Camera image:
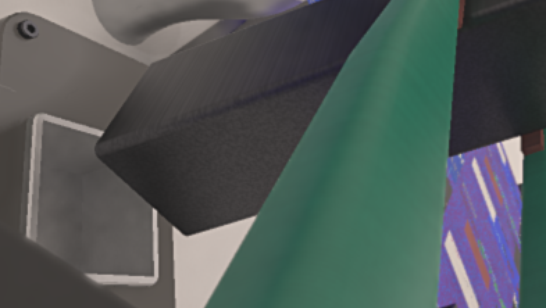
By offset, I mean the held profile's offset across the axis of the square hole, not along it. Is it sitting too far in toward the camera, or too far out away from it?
Too far out away from it
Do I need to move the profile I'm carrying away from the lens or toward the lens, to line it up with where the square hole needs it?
I need to move it toward the lens.
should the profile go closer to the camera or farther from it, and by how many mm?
closer to the camera, 5.2 mm
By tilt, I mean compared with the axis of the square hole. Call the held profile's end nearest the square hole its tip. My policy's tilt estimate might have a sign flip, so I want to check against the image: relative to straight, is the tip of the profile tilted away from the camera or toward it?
The tip is tilted away from the camera.
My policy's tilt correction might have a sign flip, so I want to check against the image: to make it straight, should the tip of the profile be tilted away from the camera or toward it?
The tip should be tilted toward the camera.
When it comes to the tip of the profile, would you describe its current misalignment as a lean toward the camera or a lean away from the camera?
Away
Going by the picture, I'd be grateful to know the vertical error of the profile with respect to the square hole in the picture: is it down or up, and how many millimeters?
Up, 6.6 mm
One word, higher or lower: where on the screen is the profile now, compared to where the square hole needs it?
higher
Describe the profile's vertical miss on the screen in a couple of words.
Too far up
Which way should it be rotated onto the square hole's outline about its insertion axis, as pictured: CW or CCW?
CCW
